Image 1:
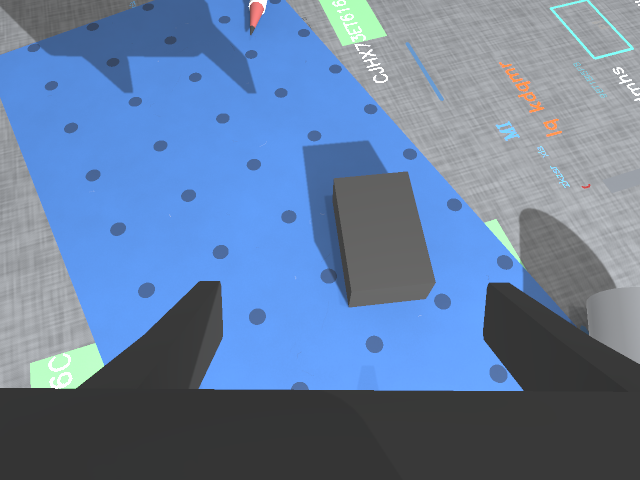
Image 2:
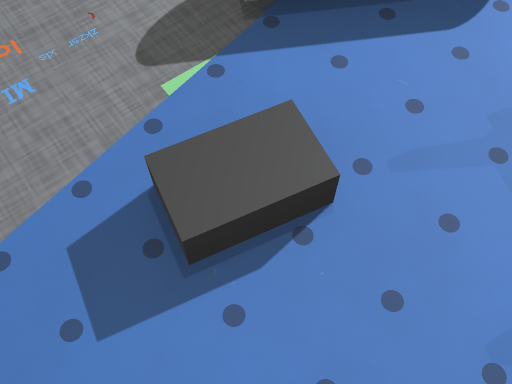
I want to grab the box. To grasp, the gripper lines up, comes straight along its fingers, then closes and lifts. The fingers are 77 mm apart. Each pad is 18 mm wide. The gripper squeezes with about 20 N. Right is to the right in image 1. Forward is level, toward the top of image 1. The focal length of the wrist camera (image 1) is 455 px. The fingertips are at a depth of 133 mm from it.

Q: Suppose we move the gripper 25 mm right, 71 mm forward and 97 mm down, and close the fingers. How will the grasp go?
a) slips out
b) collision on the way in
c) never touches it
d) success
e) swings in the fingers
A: d

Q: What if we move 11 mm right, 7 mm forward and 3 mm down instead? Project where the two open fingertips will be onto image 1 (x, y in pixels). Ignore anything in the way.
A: (262, 288) and (513, 290)

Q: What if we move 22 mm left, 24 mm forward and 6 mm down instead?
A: (166, 244) and (401, 246)
